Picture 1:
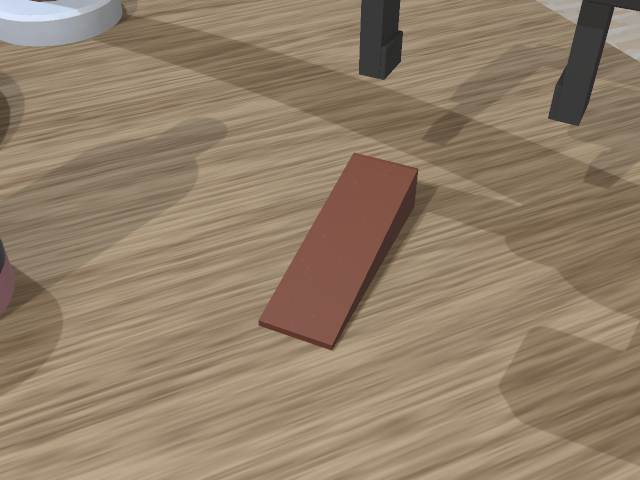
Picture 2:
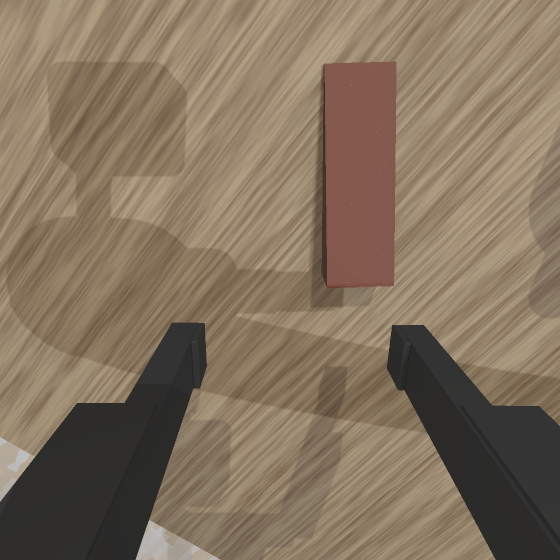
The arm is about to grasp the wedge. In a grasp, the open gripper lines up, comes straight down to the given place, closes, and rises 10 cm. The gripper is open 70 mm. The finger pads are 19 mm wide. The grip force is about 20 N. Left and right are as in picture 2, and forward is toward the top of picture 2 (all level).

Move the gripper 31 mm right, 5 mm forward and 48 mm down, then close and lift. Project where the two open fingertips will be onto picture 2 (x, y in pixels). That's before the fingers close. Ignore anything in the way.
(285, 288) and (425, 290)

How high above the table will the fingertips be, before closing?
14 mm

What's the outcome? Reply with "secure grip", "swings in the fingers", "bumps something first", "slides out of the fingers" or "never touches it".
secure grip

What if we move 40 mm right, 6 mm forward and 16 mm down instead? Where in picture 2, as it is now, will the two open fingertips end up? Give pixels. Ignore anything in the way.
(308, 312) and (474, 314)

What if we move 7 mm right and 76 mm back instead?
(233, 496) and (389, 496)

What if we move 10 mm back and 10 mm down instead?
(211, 355) and (380, 357)
